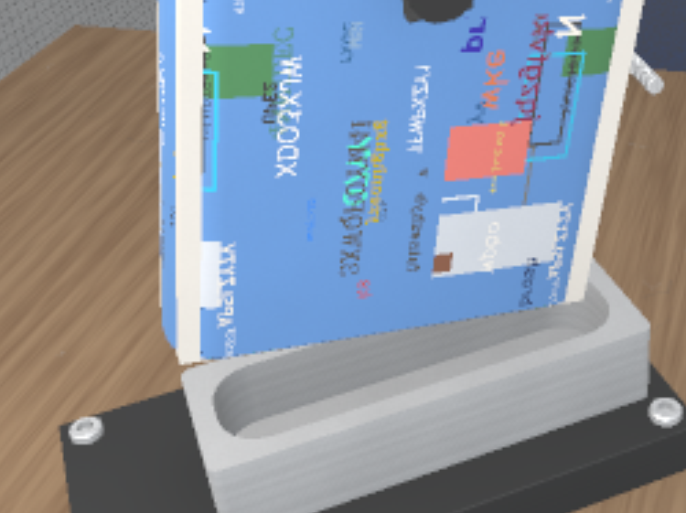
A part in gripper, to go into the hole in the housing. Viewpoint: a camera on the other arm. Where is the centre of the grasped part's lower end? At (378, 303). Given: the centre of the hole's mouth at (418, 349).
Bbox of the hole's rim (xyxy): [213, 275, 605, 437]
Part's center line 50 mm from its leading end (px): (401, 66)
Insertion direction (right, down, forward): [0.06, 0.84, 0.54]
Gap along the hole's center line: 14.5 mm
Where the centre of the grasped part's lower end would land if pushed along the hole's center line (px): (386, 359)

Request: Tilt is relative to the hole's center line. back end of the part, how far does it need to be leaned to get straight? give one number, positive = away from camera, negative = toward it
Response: -3°

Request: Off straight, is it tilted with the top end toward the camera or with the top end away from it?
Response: Top away

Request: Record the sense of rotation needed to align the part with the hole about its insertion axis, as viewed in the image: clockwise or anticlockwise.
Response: clockwise

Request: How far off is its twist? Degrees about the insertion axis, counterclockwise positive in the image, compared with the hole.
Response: +2

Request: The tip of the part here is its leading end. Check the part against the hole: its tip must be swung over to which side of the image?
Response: Right

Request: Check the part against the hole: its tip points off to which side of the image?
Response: Left

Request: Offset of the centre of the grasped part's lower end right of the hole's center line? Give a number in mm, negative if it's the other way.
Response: -6.6

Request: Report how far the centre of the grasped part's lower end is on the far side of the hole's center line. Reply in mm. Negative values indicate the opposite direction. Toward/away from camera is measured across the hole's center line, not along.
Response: -1.6
